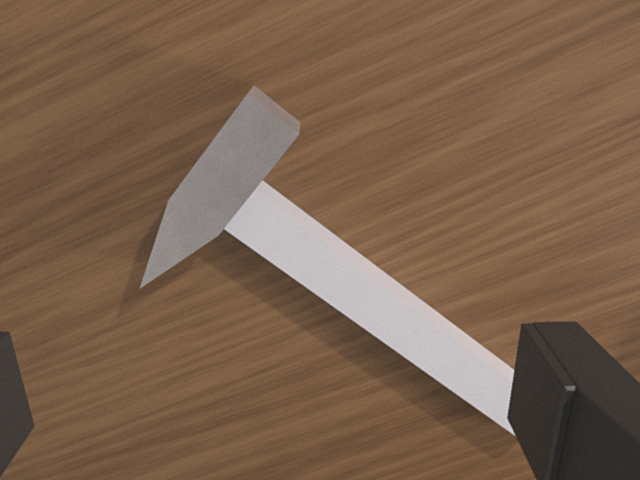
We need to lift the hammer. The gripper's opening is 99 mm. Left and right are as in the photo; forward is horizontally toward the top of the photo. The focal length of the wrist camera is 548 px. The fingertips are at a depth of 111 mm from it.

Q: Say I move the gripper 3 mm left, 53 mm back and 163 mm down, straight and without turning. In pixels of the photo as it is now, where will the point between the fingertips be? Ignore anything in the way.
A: (289, 266)

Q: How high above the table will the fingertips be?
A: -4 mm

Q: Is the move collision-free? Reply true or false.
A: false
